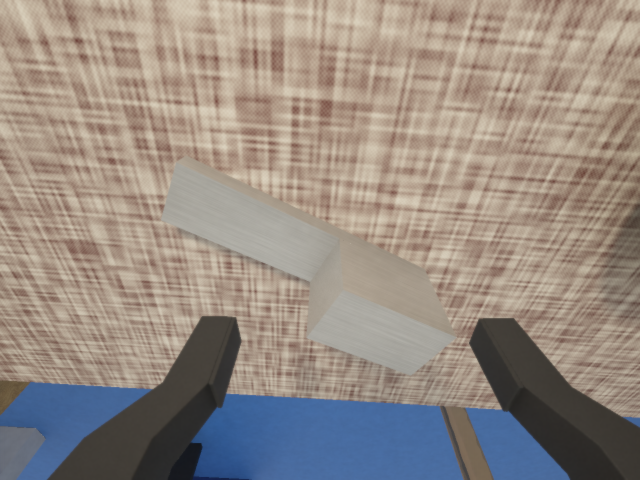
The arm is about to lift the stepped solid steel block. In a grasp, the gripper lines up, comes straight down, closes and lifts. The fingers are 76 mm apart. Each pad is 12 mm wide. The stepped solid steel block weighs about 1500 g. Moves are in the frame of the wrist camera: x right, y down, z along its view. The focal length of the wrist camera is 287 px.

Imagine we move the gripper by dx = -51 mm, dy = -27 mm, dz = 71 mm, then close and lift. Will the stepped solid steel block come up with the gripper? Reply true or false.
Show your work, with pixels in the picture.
Open fingertips: [185, 243] and [316, 243]
Their height above the table: 18 mm
Way in: a finger hits the stepped solid steel block at [336, 298].
Answer: false
